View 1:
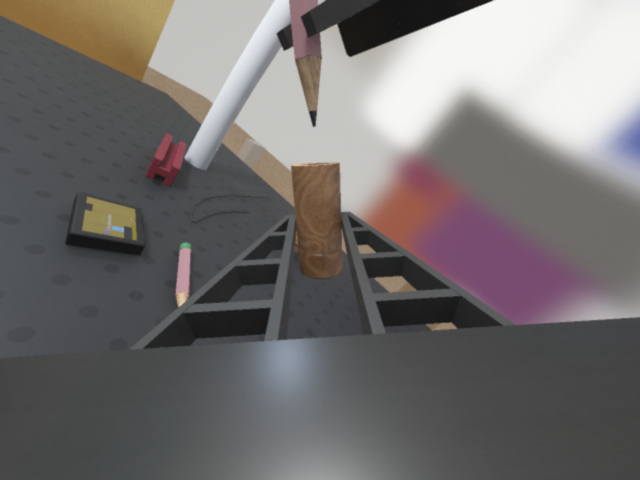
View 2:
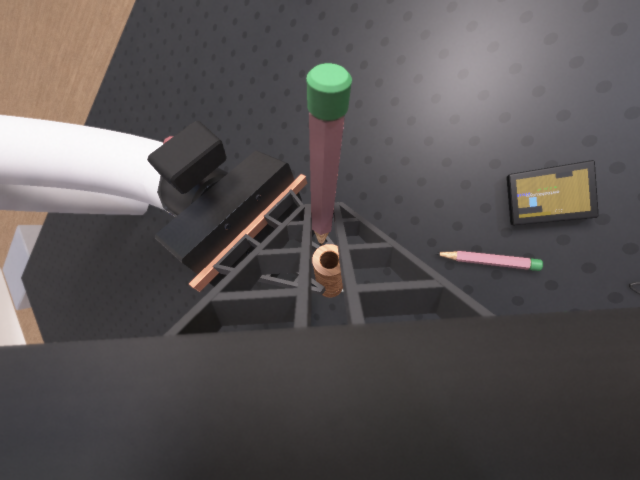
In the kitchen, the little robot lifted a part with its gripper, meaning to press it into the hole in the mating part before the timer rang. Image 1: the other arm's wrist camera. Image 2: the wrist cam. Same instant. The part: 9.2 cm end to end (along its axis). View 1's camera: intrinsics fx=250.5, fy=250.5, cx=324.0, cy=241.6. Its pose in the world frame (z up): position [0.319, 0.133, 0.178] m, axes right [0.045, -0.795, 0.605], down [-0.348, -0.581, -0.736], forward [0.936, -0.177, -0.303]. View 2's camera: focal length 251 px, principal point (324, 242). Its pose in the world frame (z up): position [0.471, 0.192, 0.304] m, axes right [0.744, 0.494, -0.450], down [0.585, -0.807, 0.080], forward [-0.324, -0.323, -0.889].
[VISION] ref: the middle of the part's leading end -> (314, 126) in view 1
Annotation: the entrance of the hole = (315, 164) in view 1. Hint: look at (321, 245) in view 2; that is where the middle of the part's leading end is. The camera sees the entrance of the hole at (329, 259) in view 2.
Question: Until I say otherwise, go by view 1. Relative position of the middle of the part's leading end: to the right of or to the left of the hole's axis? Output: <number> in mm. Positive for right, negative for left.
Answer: 0.4
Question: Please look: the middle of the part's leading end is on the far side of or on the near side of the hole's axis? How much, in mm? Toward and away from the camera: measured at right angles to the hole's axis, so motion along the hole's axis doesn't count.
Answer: Near side, 5.5 mm
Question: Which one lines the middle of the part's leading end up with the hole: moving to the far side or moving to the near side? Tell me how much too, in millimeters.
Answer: Far side, 5.5 mm
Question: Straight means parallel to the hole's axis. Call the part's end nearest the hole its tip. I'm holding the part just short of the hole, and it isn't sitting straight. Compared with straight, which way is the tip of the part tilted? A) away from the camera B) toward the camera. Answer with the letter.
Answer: B
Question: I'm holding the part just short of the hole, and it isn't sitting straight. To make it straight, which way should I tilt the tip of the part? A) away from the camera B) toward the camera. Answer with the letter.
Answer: A
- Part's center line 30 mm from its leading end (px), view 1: (306, 33)
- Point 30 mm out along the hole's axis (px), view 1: (310, 82)
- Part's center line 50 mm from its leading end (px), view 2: (323, 188)
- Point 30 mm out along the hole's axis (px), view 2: (328, 236)
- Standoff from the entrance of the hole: 13.9 mm
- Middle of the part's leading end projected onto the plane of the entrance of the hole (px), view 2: (322, 255)
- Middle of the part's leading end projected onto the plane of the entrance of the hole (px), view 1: (316, 164)
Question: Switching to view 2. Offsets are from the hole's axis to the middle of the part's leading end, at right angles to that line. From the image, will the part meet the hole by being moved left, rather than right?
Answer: No
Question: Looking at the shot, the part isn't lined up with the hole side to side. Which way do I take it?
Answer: Right
